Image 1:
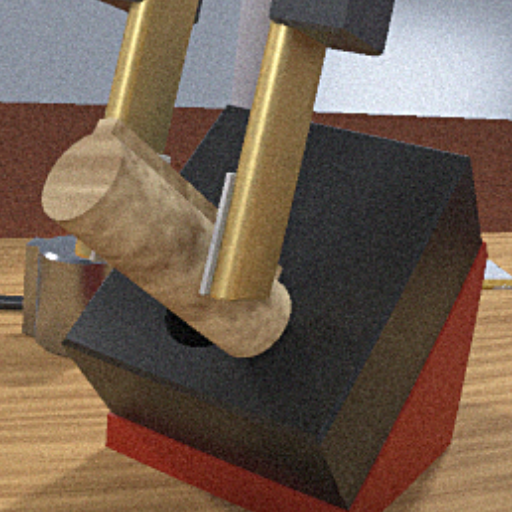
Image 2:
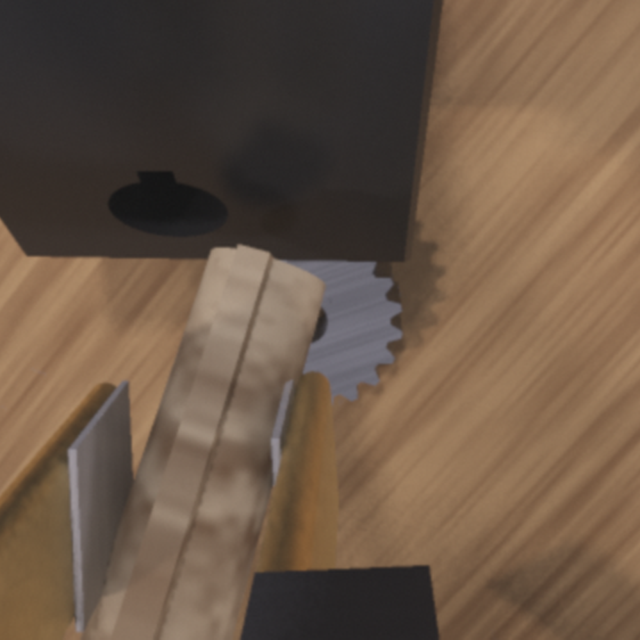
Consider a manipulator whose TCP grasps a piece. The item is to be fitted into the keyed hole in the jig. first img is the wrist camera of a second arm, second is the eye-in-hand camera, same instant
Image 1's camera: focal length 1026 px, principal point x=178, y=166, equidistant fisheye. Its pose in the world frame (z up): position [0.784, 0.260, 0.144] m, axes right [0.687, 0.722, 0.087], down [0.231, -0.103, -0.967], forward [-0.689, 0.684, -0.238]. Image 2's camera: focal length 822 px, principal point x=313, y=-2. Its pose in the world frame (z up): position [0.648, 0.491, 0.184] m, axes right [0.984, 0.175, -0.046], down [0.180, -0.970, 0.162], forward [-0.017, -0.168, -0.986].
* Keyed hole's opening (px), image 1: x=205, y=311
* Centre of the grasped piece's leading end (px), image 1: x=253, y=317
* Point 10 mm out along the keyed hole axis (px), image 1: x=193, y=287
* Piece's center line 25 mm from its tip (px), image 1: x=188, y=264
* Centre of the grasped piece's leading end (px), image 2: x=268, y=269
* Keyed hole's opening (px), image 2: x=168, y=210
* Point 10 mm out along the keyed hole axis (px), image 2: x=159, y=267
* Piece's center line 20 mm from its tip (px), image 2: x=228, y=399
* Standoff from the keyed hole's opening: 9.2 mm
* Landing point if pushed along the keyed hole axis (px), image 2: x=271, y=217
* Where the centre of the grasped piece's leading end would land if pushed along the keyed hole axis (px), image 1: x=263, y=339

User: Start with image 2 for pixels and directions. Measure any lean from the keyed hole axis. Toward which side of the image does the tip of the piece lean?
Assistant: Right

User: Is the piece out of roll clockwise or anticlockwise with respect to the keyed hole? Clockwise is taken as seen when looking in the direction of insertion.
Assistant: Anticlockwise

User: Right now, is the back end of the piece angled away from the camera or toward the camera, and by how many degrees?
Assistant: Away from the camera, 13.5 degrees

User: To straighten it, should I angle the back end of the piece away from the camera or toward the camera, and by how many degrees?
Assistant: Toward the camera, 13.5 degrees

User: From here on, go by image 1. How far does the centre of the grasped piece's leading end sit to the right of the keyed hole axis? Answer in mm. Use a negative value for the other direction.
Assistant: 9.4
